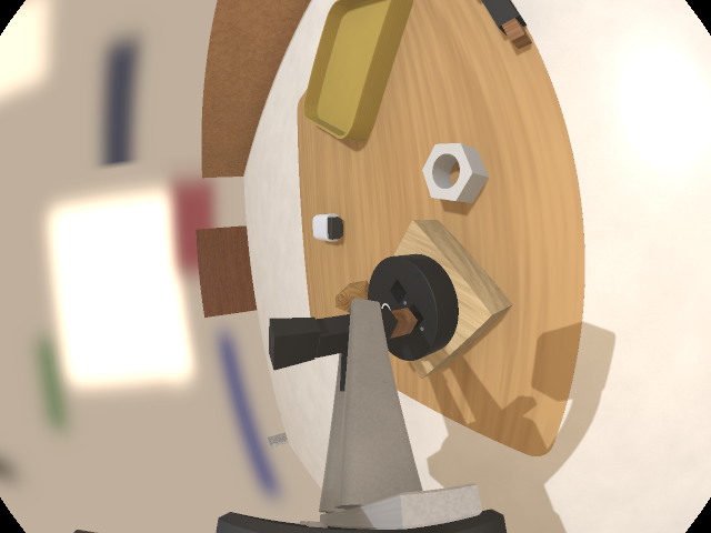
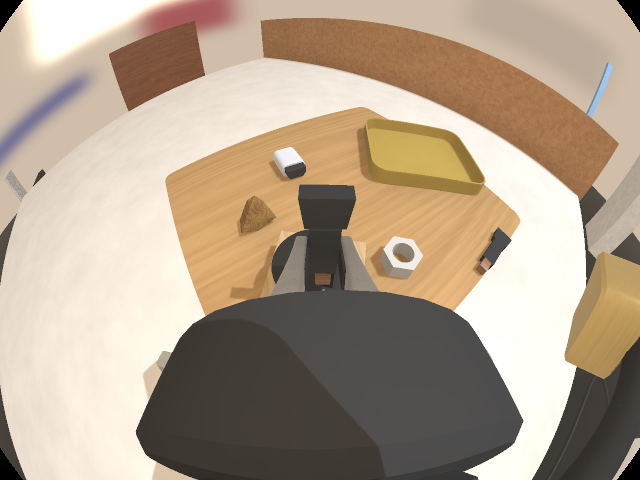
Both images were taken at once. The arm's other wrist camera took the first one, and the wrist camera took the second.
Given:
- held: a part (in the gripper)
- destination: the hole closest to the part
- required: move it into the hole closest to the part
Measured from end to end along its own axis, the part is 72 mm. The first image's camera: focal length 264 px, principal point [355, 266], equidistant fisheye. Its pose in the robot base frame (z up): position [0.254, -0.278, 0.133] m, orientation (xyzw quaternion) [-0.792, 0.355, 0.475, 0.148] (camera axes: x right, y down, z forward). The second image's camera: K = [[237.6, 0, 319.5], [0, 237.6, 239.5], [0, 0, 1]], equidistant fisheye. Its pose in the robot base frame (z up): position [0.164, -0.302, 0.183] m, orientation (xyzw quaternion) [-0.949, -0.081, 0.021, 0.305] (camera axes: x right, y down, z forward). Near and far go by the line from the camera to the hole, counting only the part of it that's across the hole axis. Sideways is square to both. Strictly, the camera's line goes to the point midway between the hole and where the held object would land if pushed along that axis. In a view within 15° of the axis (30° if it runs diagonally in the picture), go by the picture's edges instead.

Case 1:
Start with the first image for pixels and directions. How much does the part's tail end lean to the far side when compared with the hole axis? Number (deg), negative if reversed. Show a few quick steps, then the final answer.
If it were straight, the part would be seen about 50° from end-on
It's seen about 52° from end-on
Its tail end leans 52 - 50 = 2° to the far side, so its leading end points to the near side
=> 2
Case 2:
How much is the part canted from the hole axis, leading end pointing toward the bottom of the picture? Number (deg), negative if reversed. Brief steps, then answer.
Leading end at [409, 320]
50 mm back along its center line: [319, 338]
If it were straight, that would be at [322, 344]
The difference has a component of 6.2 px toward the top of the picture
At about 2.28 px/mm, that's 6.2 / 2.28 = 2.7 mm
Its tail end leans asin(2.7 / 50) = 3° that way, so its leading end points toward the bottom of the picture
=> 3
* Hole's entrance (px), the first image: [414, 316]
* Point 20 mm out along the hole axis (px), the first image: [384, 325]
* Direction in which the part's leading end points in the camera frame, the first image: [0.88, -0.06, 0.47]
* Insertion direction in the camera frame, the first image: [0.86, -0.10, 0.51]
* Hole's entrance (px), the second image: [325, 279]
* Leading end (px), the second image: [322, 278]
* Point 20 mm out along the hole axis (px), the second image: [326, 264]
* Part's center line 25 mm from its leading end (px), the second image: [323, 256]
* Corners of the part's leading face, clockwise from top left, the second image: [315, 272], [329, 272], [329, 284], [315, 284]
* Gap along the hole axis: 2.3 mm
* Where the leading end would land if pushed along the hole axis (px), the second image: [322, 279]
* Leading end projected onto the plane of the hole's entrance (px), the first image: [412, 319]
